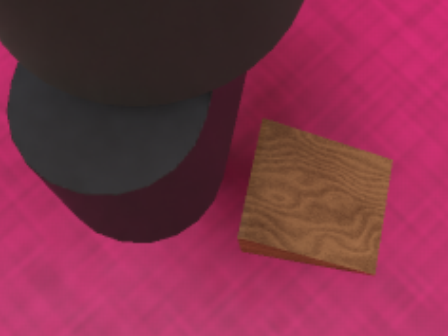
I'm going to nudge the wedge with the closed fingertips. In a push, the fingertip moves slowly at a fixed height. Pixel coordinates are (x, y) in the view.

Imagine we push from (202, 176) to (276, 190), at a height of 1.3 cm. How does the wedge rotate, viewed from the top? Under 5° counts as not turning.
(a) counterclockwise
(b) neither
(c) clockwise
b

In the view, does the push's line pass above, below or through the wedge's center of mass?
Through it

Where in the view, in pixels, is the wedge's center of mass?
(301, 197)

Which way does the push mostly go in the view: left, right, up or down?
right
